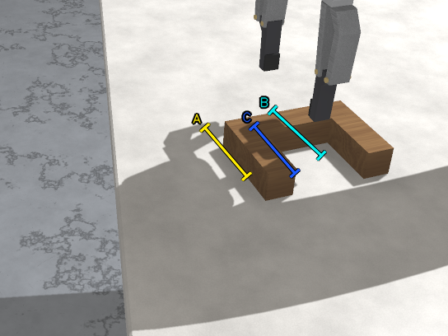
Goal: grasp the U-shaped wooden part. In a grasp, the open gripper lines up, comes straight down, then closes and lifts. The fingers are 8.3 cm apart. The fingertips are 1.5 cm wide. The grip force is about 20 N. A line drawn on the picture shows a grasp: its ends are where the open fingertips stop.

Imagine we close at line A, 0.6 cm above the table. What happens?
A finger hits the U-shaped wooden part on the way in.
